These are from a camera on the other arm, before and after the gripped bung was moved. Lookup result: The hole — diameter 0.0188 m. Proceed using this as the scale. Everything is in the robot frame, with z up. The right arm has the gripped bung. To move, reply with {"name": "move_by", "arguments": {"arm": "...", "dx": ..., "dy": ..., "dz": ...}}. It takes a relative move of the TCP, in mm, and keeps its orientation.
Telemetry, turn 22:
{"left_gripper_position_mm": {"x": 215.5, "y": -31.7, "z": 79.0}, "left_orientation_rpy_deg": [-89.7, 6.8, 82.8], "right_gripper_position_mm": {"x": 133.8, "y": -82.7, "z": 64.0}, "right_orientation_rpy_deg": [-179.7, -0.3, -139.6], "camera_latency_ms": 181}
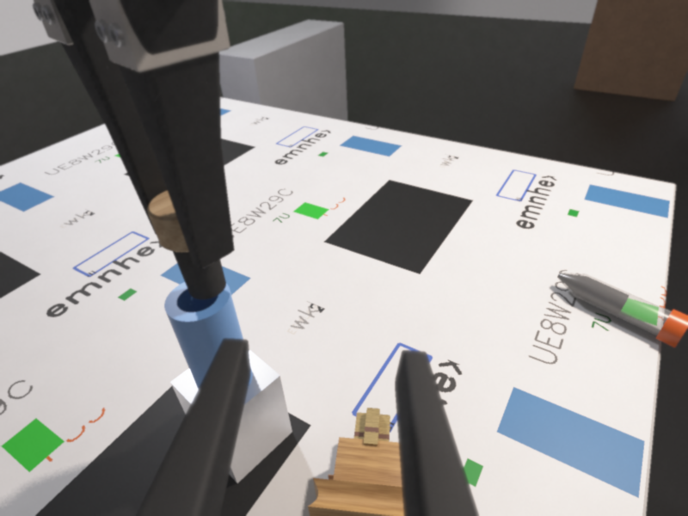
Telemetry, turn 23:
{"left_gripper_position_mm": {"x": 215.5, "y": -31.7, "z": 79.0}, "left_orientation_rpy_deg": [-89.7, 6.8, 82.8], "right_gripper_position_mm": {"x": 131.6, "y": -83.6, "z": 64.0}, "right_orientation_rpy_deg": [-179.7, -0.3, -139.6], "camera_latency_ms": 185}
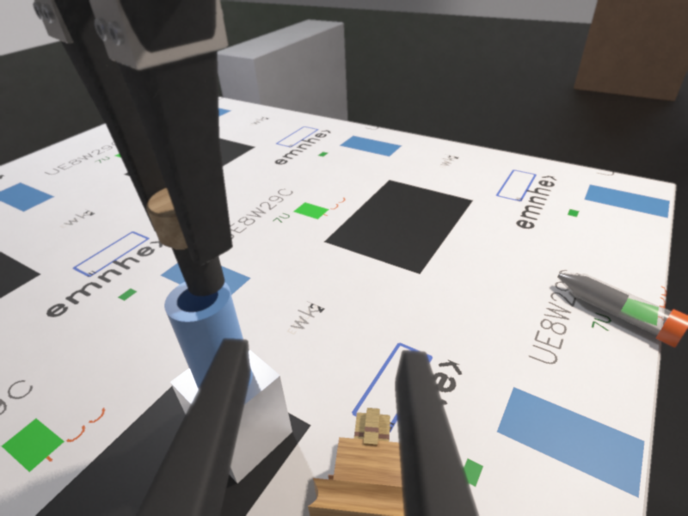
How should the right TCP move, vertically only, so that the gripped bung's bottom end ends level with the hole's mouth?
{"name": "move_by", "arguments": {"arm": "right", "dx": 0.0, "dy": 0.0, "dz": -4.3}}
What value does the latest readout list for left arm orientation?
[-89.7, 6.8, 82.8]
